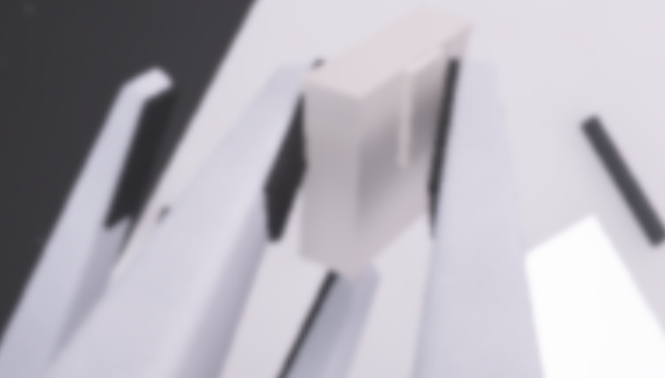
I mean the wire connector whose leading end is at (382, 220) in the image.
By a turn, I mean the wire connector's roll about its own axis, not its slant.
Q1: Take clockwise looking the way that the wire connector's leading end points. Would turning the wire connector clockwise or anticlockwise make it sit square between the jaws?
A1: Anticlockwise

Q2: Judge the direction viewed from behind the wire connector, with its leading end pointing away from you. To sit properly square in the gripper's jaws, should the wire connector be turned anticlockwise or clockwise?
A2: Anticlockwise

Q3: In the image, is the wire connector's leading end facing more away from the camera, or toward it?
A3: Away

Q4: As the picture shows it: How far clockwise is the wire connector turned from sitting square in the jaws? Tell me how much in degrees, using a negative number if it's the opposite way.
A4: 26.0

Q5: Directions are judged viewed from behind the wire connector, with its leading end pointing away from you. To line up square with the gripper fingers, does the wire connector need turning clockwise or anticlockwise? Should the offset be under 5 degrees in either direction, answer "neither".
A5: Anticlockwise
